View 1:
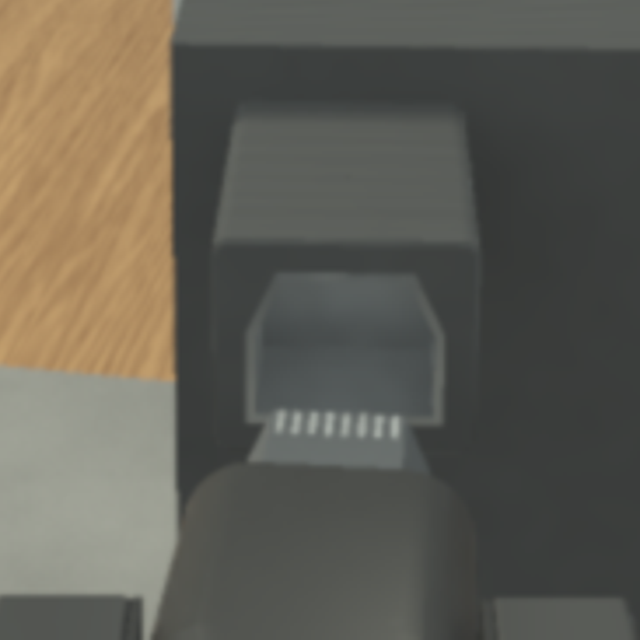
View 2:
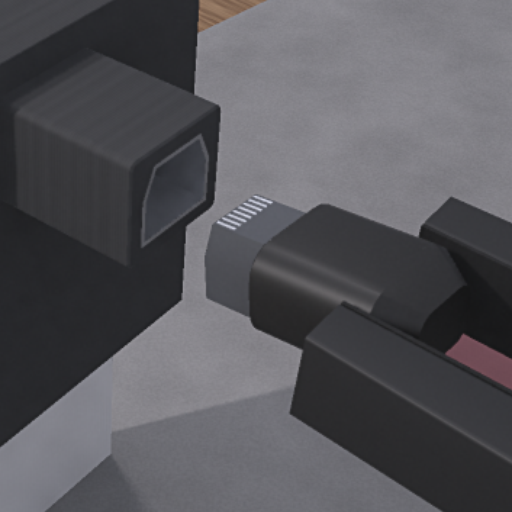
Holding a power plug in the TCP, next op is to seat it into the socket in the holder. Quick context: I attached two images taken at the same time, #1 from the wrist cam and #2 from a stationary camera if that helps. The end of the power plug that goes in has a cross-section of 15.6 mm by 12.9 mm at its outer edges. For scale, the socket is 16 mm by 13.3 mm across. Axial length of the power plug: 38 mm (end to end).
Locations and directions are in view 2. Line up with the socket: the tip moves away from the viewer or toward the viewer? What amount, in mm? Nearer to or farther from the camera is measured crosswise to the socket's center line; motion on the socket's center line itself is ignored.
Toward, 2.9 mm
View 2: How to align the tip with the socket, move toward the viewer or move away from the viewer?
Toward
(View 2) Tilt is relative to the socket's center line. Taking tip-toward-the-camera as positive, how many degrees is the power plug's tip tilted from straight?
-7 degrees
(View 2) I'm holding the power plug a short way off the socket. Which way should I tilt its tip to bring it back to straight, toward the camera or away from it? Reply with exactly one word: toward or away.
toward
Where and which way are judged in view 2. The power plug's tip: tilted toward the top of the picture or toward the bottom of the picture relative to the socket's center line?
Down
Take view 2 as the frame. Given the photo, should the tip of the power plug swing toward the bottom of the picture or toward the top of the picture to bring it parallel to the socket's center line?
Up
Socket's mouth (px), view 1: (345, 349)
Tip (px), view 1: (337, 485)
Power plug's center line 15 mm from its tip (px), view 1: (324, 592)
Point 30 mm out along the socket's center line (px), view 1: (339, 583)
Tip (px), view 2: (234, 242)
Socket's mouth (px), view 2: (175, 187)
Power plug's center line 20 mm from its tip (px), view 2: (339, 285)
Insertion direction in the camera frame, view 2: [-0.76, -0.39, 0.52]
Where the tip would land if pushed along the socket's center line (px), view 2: (173, 211)
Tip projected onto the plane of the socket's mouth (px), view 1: (340, 397)
